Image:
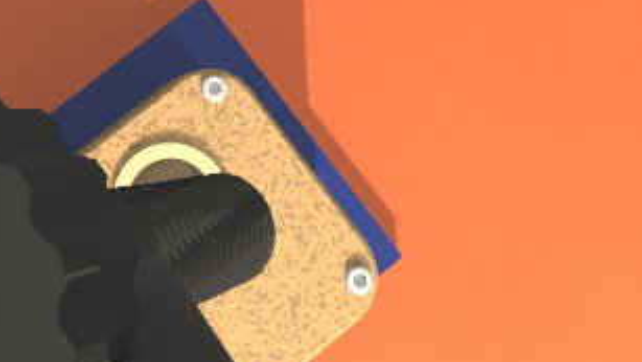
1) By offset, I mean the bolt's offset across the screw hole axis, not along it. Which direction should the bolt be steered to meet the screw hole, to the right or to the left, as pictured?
It should be steered to the left.

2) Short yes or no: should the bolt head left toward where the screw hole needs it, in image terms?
Yes

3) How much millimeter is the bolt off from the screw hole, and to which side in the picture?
5.1 mm to the right

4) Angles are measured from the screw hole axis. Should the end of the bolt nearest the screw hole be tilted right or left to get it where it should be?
left

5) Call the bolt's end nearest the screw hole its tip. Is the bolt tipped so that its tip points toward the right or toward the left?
Its tip points toward the right.

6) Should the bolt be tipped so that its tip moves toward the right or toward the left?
Its tip should move toward the left.
